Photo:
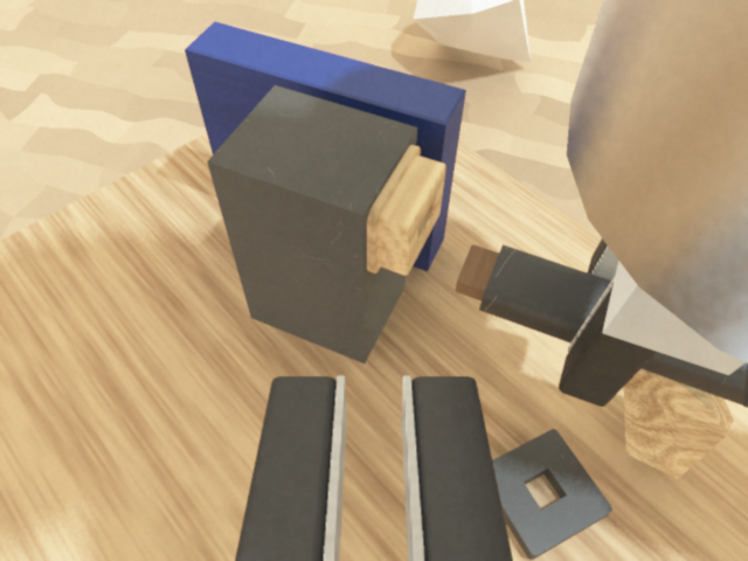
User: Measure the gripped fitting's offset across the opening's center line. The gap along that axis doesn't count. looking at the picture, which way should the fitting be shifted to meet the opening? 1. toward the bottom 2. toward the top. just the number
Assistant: 2
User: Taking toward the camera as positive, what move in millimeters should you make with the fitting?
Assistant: -2.6 mm
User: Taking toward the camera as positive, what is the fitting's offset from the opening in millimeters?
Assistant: 2.6 mm
